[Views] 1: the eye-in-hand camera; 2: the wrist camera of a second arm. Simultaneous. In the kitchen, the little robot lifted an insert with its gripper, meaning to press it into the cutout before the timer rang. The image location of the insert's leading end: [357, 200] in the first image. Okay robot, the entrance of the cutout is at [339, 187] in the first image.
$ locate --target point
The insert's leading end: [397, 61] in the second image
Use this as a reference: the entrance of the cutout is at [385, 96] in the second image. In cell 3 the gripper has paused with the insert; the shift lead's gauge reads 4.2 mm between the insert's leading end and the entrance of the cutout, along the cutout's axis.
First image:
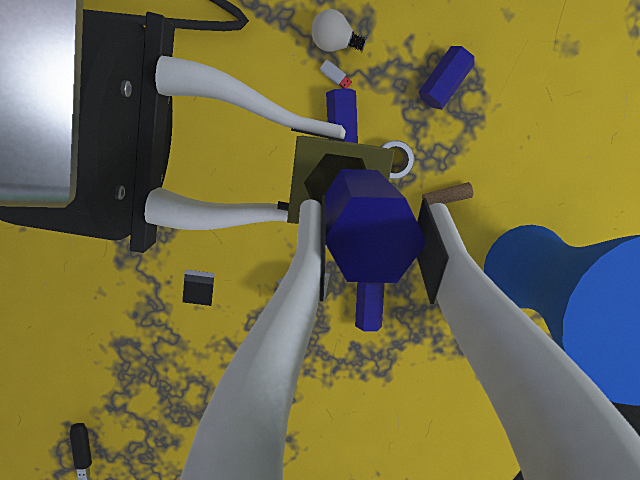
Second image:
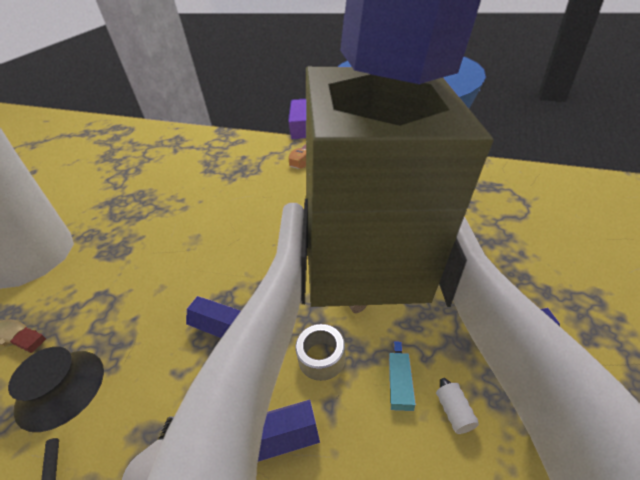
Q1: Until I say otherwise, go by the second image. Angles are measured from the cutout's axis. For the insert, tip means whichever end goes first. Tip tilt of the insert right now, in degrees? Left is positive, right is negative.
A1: +3°

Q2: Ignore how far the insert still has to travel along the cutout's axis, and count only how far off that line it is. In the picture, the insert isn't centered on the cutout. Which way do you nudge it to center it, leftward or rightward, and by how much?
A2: Leftward, 1.2 mm

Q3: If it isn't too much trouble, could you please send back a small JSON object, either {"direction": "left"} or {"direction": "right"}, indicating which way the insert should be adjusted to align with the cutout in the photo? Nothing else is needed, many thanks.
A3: {"direction": "left"}

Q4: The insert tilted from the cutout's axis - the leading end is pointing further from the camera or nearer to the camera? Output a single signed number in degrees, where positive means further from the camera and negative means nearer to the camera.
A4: -1

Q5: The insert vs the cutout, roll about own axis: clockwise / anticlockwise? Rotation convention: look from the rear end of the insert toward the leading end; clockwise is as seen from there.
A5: anticlockwise

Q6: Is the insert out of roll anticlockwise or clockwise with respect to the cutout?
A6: anticlockwise

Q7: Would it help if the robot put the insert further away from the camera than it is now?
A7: No

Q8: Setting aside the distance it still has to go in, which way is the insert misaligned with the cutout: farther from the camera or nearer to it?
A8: Farther
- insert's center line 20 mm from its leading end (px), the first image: [364, 217]
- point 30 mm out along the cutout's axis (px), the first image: [344, 203]
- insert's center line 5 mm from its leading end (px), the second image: [403, 32]
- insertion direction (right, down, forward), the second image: [-0.03, 0.73, 0.69]
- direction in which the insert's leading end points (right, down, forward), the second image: [-0.08, 0.74, 0.67]
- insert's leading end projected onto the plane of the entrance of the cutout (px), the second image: [393, 83]
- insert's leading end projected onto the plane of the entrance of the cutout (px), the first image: [356, 198]
